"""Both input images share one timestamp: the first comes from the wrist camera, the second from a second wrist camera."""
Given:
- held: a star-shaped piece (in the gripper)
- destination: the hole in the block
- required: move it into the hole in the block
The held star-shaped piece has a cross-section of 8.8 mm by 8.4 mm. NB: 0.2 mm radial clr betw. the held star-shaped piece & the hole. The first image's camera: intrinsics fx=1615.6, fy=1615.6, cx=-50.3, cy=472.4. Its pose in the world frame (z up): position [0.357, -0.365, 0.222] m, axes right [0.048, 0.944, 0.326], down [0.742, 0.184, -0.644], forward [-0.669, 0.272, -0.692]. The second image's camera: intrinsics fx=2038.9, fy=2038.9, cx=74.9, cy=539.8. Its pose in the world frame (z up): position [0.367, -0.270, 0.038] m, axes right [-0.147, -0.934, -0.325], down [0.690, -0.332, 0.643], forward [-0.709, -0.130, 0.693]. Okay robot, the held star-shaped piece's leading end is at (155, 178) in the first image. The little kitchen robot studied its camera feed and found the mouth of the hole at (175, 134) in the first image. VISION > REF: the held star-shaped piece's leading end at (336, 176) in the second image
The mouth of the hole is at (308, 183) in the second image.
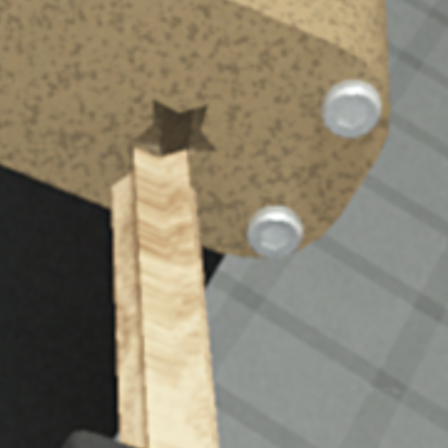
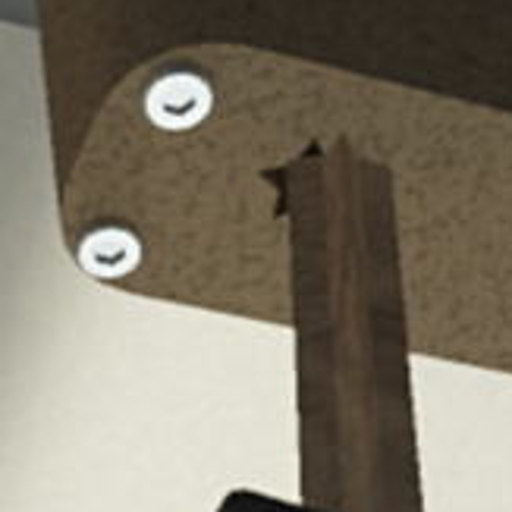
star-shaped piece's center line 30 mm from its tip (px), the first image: (167, 368)
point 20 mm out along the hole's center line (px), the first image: (160, 242)
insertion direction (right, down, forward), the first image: [0.17, -0.68, 0.71]
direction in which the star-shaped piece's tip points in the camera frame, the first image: [0.05, -0.72, 0.69]
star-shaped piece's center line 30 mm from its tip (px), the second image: (352, 417)
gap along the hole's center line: 3.6 mm
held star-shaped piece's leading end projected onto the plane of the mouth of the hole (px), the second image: (330, 150)
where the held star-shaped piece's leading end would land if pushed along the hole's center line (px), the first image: (158, 160)
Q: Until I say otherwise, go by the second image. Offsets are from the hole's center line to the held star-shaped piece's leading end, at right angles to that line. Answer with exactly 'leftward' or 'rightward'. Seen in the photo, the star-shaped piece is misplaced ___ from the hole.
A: rightward
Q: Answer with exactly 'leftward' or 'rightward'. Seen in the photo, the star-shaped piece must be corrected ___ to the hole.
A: leftward
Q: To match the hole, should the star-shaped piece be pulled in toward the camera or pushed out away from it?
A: Pushed out
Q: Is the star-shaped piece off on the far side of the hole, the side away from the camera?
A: No
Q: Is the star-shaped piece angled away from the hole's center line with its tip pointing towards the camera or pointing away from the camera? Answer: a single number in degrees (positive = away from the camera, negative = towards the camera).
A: 4.4
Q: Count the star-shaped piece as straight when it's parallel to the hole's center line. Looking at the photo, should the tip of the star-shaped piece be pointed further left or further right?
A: It should be pointed further left.
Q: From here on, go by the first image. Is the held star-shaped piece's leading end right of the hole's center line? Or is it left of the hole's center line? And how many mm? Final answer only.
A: left, 1.5 mm
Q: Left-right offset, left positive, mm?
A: 1.5 mm
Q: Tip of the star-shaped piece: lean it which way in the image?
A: Right
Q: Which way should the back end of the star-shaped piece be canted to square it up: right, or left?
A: It should be canted left.
